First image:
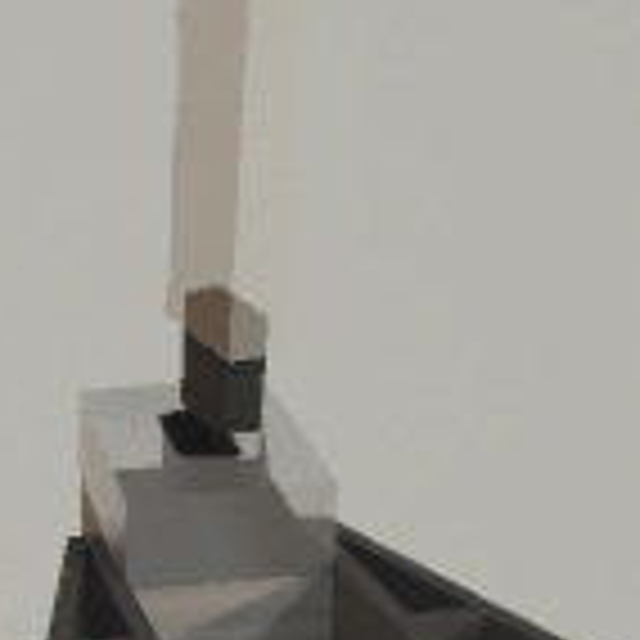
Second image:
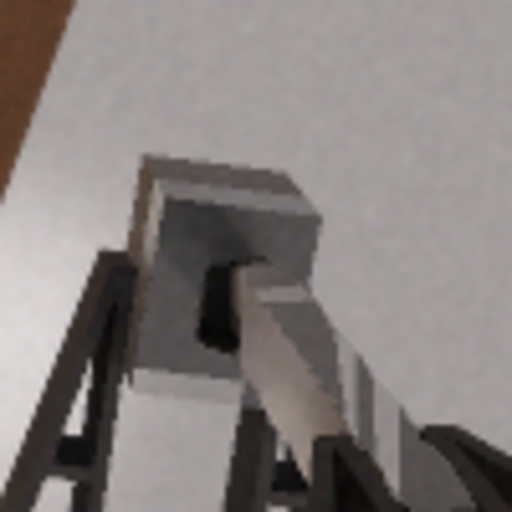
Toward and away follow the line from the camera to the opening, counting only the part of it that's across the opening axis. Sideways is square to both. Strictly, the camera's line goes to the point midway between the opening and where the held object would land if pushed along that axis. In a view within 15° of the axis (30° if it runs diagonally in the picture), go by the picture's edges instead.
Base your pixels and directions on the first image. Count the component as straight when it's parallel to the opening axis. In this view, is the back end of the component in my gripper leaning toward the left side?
No
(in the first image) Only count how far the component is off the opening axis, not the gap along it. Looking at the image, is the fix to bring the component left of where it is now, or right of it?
The fix is to bring it left.
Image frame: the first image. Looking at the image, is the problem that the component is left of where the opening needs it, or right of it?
It's right of it.
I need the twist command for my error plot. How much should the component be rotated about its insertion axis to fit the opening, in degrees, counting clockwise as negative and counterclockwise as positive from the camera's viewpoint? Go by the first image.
-13°
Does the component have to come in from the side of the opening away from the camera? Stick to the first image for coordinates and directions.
Yes
